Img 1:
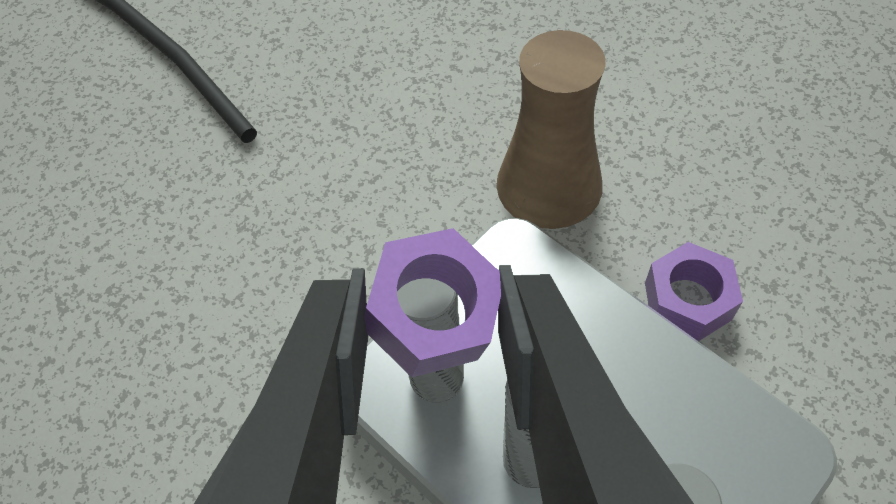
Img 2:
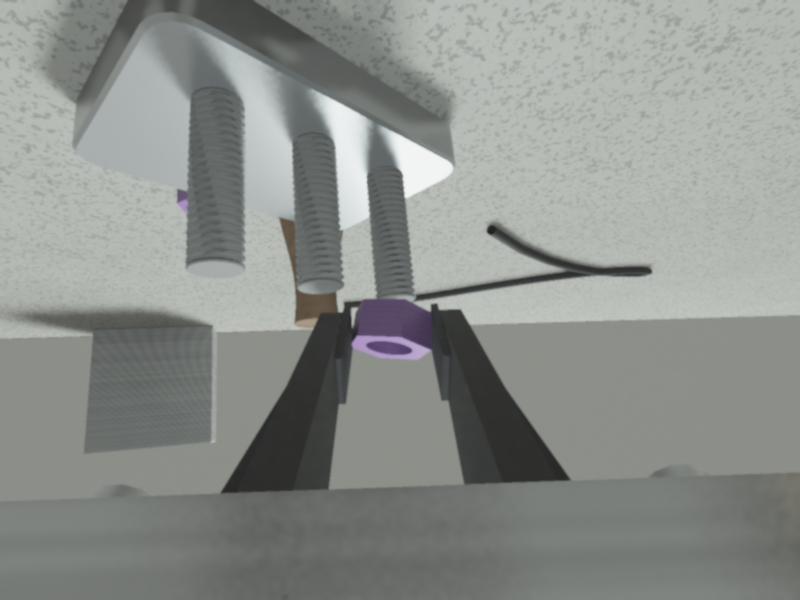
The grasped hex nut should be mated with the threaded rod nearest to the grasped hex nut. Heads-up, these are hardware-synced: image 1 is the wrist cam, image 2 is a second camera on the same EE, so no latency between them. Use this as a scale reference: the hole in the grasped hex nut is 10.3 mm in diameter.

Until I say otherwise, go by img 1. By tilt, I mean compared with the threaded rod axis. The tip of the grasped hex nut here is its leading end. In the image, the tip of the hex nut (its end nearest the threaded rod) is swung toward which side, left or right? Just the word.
left
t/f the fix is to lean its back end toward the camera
false
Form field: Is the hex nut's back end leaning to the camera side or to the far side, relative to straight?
The back end leans 9° to the camera side.
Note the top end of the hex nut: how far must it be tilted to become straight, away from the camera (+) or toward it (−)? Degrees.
9°
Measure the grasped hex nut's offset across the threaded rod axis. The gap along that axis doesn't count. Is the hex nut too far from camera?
No
